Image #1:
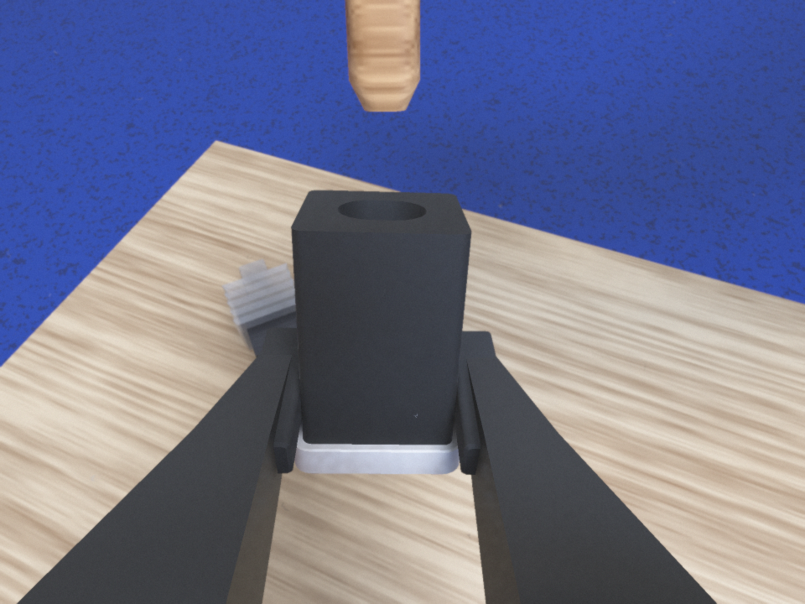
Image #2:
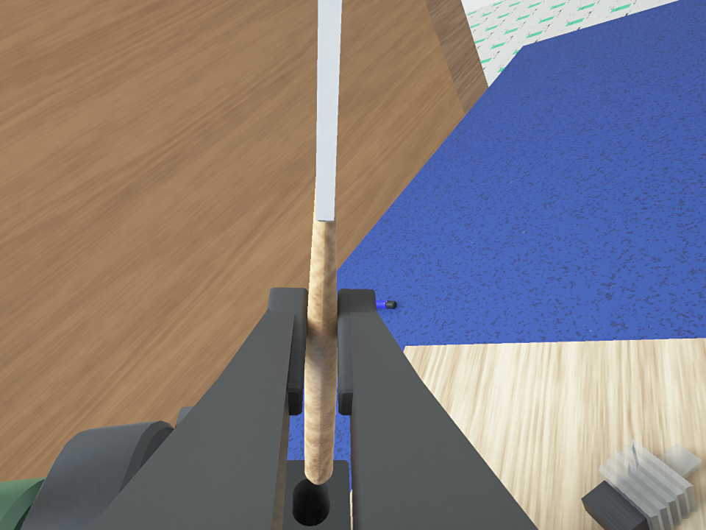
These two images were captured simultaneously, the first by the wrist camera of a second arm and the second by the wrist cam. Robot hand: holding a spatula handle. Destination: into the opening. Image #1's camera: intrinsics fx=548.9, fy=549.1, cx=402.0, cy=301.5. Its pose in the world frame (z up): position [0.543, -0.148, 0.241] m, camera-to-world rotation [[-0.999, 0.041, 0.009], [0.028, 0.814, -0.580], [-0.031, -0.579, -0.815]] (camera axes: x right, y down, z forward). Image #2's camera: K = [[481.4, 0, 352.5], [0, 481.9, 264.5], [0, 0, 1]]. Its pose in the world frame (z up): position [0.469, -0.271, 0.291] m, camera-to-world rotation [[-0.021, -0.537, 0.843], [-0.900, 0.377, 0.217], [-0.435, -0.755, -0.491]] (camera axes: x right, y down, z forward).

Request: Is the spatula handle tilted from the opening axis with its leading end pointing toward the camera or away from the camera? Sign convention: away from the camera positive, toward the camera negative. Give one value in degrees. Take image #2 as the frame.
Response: -3
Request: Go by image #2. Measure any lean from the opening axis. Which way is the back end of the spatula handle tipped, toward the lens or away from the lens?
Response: Away from the lens
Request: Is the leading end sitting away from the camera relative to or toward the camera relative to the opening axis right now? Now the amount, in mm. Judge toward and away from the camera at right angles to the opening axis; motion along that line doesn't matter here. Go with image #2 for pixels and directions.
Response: 0 mm
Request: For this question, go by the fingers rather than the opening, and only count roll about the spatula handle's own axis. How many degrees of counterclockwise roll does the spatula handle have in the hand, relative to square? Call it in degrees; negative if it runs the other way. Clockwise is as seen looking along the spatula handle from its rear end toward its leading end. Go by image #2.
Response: 0
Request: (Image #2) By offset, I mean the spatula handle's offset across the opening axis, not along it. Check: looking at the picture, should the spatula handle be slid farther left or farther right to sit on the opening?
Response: Farther left
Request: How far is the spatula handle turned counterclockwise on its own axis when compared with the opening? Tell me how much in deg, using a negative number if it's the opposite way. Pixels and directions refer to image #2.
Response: 0
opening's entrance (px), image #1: (382, 209)
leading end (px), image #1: (385, 109)
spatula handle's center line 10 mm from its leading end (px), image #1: (383, 32)
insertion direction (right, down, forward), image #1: [-0.03, 0.90, 0.43]
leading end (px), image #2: (318, 473)
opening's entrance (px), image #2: (311, 501)
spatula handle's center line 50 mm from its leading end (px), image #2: (322, 328)
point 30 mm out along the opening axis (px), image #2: (311, 437)
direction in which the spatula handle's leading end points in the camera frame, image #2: [-0.05, 0.83, 0.56]
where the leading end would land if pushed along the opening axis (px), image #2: (318, 501)
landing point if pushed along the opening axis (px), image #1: (383, 206)
